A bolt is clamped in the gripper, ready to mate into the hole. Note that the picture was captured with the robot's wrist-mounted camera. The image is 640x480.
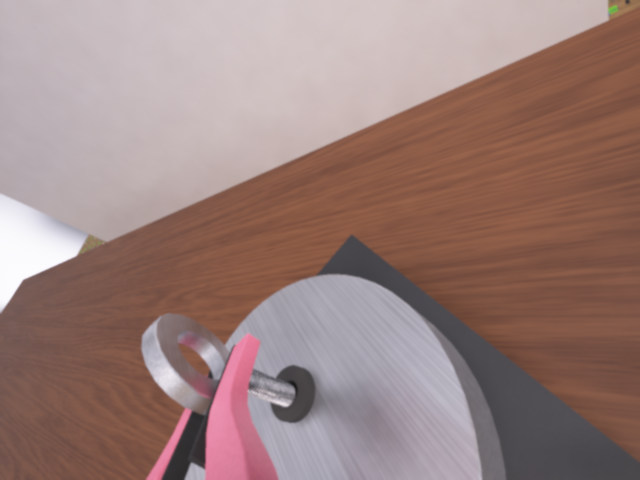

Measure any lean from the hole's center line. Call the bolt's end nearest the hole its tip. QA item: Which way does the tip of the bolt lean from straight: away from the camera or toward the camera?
The tip leans 6° away from the camera.
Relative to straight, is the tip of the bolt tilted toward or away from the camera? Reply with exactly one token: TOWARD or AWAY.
AWAY
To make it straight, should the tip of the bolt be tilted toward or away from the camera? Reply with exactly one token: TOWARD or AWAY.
TOWARD
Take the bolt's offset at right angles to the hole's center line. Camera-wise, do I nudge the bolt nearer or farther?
farther
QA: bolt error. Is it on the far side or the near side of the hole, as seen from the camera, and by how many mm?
Near side, 3.2 mm
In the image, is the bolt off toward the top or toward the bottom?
Bottom
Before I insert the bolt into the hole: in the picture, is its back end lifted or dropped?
Lifted
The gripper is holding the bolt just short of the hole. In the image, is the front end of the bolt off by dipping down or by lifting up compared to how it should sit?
down
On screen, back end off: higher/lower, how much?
Higher, 4°
